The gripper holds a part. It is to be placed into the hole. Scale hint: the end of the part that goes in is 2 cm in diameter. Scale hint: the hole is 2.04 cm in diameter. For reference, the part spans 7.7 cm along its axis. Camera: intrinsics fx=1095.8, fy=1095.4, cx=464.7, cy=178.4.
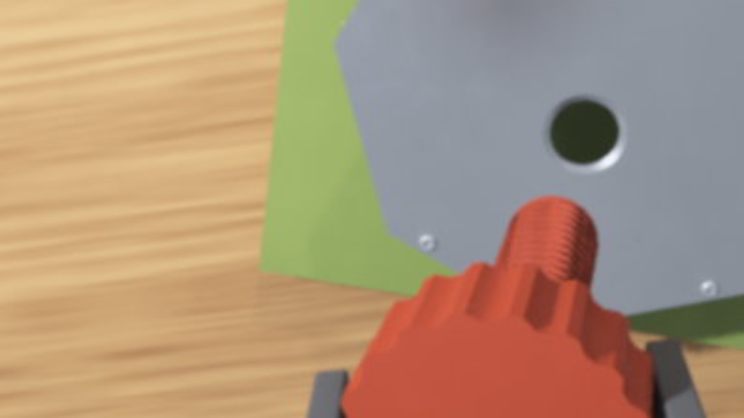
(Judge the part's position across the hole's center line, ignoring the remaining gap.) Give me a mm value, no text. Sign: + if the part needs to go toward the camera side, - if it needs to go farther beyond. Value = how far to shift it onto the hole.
-12
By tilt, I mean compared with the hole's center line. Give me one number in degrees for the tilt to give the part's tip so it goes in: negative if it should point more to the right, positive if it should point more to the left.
+9°
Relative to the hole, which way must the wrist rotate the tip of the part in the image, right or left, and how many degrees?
Left, 9 degrees
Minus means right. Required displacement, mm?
-11 mm
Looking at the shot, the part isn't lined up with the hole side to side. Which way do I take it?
Right
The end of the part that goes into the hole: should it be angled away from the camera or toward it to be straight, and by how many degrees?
Toward the camera, 2°
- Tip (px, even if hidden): [553, 236]
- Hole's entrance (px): [584, 134]
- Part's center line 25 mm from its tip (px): [538, 291]
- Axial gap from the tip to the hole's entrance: 0.088 m
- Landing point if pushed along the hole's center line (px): [540, 100]
